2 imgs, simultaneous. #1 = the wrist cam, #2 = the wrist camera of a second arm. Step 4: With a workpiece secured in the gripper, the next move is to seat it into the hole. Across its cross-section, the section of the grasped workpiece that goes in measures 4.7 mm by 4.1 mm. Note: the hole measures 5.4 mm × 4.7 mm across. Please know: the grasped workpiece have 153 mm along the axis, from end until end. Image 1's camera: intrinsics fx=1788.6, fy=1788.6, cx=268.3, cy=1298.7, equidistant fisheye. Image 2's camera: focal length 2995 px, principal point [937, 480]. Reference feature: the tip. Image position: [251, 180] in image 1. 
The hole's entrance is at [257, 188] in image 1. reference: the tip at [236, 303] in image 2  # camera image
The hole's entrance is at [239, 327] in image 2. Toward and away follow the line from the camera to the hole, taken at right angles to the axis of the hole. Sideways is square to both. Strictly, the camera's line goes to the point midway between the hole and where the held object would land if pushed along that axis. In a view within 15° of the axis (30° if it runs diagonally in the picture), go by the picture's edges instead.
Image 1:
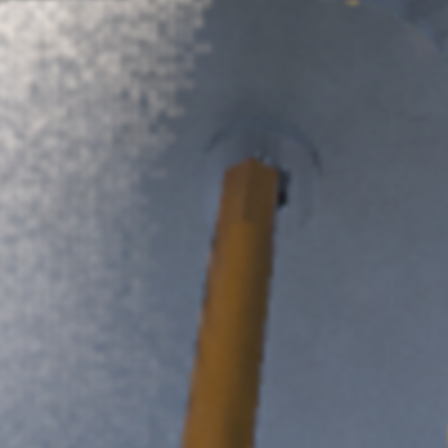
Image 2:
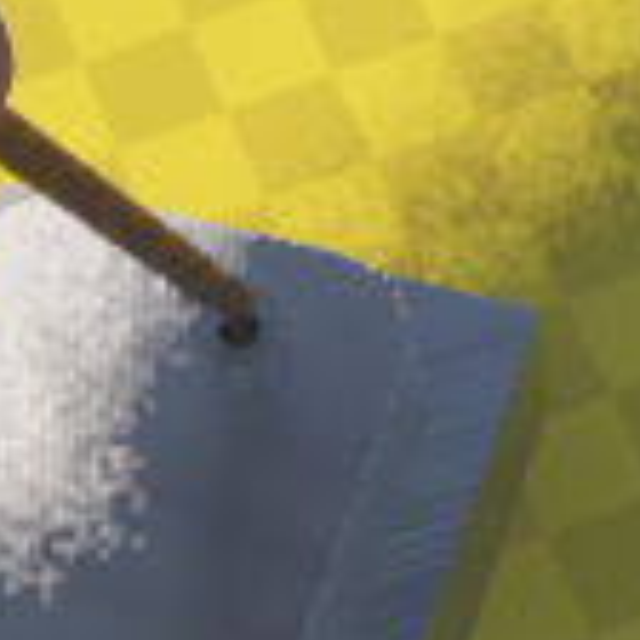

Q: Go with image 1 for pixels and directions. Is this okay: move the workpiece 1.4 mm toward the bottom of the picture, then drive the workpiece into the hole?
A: No. Swing the workpiece's back end 2° to the right and 18° toward the top of the picture, pivoting on its tip. Then make that move, and slide it straight in.
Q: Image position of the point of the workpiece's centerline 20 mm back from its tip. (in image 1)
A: [233, 324]
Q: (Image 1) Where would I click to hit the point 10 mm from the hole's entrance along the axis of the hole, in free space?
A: [254, 218]
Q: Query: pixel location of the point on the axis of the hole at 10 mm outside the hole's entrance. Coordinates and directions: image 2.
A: [224, 282]
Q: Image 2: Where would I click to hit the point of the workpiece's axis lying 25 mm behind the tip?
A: [163, 251]
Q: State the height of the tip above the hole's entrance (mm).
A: 2.8
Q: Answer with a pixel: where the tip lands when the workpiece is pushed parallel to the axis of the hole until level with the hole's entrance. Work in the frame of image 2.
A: [240, 316]
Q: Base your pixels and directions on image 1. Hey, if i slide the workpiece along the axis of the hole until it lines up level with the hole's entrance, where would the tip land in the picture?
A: [252, 172]
